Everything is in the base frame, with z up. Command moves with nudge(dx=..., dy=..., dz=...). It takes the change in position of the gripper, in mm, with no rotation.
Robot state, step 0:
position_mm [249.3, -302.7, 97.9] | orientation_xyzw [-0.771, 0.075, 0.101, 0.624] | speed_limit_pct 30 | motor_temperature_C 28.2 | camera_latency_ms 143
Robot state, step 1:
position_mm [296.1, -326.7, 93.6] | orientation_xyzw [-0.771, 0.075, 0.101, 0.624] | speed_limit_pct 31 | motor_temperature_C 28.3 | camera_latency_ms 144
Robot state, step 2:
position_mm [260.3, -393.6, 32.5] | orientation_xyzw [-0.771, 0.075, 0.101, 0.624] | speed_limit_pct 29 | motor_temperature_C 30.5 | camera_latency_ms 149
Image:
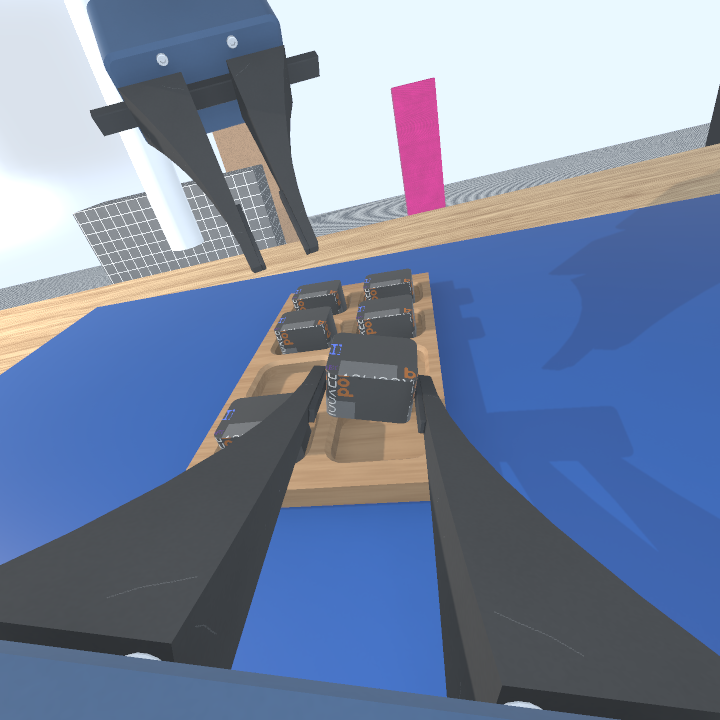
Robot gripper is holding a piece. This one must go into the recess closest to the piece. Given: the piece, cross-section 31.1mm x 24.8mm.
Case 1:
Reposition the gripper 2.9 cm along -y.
nudge(dx=0.0, dy=-29.0, dz=0.0)

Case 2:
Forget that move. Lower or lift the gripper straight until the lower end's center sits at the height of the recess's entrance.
nudge(dx=0.0, dy=0.0, dz=-14.1)

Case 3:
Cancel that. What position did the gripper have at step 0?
[249.3, -302.7, 97.9]

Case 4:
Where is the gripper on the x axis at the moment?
260.3
